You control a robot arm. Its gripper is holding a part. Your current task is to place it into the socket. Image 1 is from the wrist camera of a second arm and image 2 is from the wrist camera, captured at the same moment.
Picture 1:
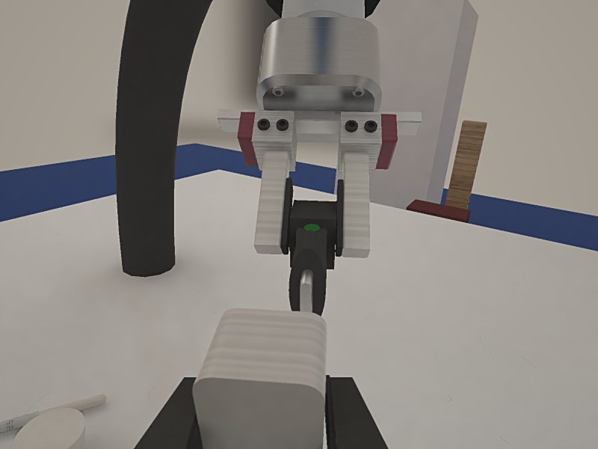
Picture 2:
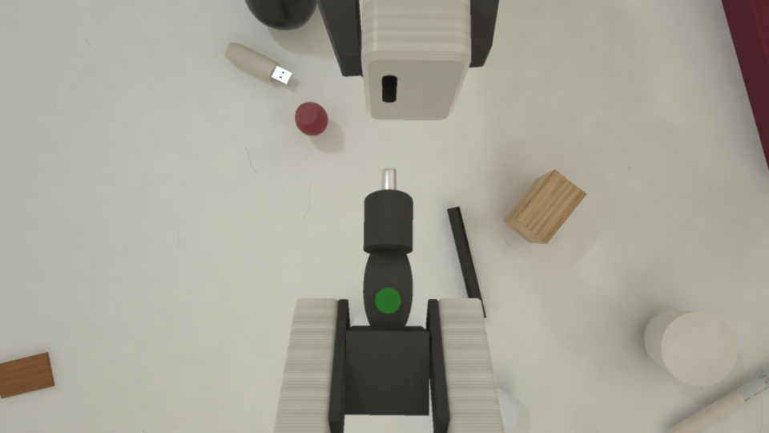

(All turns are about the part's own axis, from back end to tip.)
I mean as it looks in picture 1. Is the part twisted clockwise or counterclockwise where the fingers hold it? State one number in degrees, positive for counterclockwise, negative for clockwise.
0
